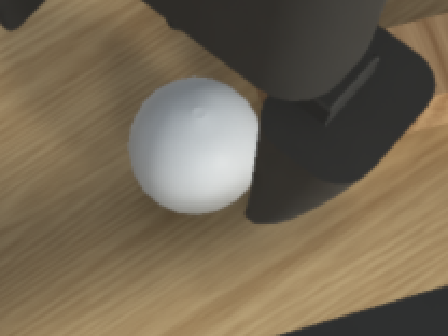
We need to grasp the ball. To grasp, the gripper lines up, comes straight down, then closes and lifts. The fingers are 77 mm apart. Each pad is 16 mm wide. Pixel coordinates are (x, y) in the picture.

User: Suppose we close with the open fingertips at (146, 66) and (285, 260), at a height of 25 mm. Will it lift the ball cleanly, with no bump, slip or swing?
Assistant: Yes.
